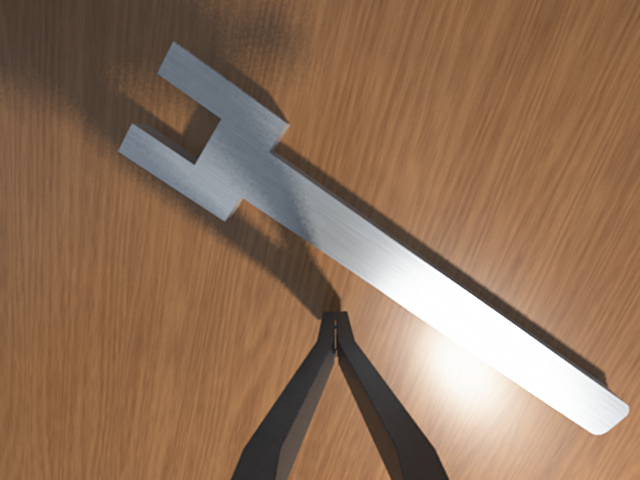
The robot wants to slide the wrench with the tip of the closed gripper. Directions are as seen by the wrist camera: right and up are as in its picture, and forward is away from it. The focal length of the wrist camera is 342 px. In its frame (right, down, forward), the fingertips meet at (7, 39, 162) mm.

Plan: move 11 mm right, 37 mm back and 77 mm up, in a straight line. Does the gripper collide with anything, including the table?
Yes
